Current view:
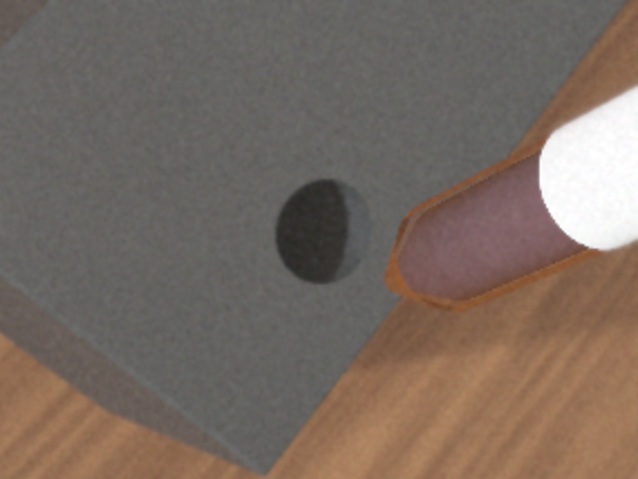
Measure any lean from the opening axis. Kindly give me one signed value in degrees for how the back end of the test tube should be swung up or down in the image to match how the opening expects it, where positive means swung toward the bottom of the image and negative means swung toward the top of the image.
+19°
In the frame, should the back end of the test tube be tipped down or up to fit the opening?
down
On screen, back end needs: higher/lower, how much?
Lower, 19°
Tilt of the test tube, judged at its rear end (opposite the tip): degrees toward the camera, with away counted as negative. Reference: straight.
6°
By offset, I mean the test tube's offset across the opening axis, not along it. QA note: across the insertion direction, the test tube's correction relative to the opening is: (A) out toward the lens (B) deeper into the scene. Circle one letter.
B
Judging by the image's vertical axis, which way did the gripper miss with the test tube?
Down
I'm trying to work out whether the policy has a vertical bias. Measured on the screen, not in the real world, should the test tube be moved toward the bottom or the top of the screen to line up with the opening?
Top
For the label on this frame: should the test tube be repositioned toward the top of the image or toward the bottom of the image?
Top
